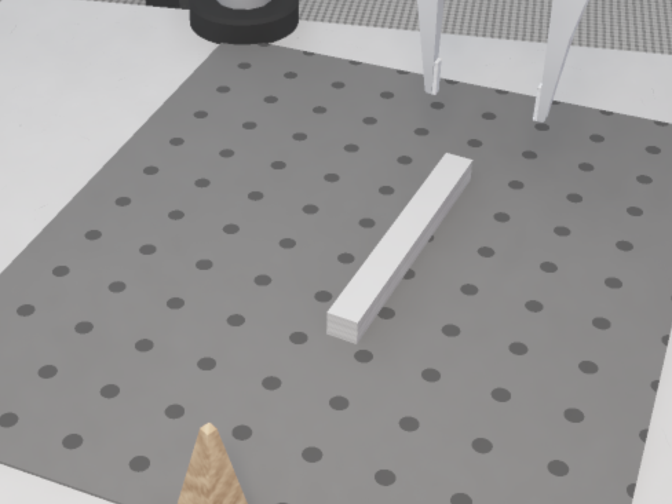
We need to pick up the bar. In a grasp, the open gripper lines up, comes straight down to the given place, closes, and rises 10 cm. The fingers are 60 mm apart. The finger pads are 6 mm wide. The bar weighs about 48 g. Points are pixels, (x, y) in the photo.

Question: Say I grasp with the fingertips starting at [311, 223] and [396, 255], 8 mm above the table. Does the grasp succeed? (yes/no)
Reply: no
